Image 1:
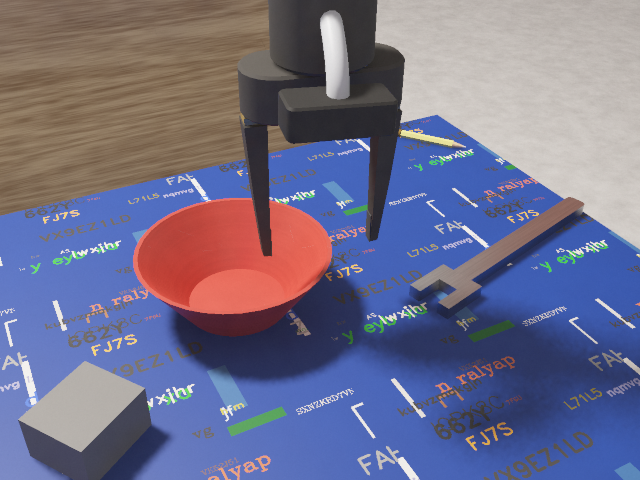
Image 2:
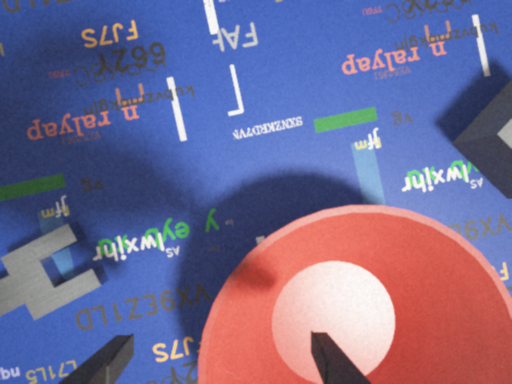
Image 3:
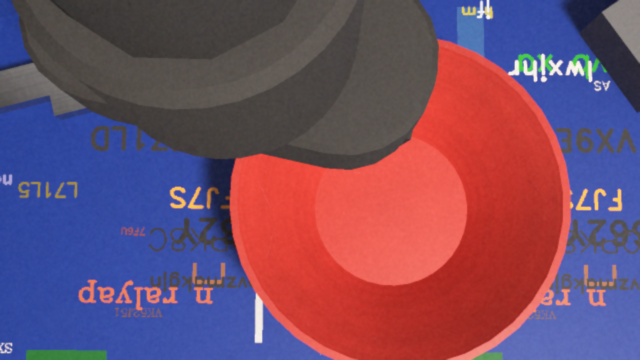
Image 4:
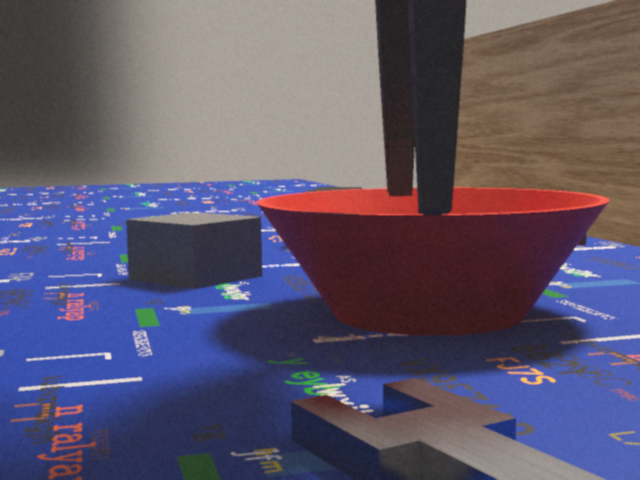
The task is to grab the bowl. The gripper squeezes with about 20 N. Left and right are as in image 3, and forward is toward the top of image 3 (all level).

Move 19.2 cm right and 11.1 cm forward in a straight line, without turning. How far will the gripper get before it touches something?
All the way
